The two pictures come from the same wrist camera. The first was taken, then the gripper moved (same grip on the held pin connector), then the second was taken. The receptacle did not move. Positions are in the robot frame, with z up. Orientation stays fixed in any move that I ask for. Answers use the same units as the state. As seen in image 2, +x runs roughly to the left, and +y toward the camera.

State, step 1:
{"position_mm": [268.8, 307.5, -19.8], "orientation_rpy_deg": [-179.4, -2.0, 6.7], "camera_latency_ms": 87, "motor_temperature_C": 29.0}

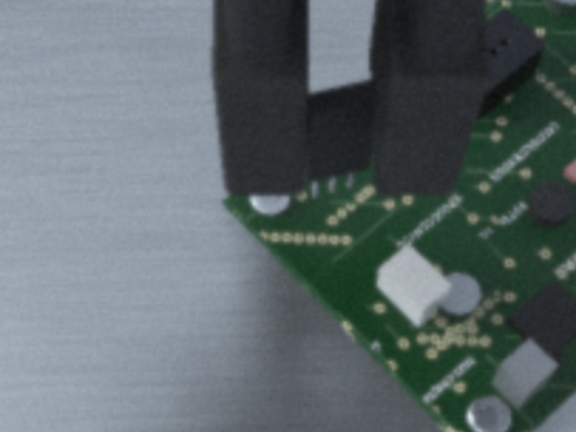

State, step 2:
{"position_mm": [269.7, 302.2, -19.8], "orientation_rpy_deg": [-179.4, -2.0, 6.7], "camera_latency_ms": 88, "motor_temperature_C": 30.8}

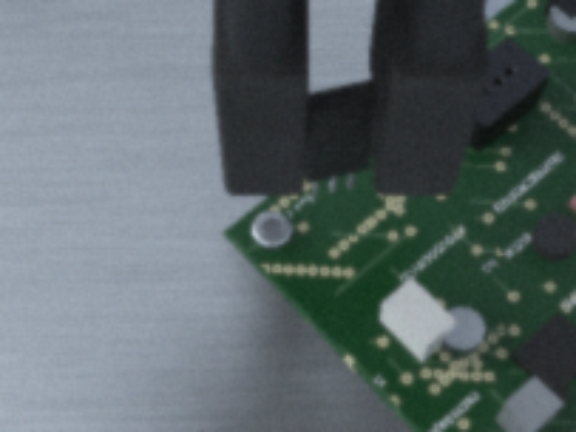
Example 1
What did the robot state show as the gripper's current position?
[269.7, 302.2, -19.8]
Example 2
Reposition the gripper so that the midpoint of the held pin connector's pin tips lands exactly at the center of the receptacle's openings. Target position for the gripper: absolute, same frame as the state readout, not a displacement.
[246.8, 278.5, -24.5]
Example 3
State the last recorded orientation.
[-179.4, -2.0, 6.7]
